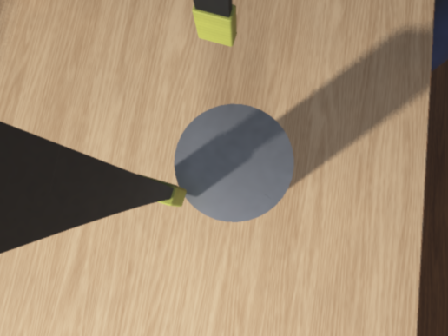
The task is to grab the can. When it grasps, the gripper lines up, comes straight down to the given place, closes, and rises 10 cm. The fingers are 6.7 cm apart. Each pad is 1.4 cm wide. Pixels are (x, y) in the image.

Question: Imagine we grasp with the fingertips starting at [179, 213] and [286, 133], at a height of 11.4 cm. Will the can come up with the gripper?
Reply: Yes.
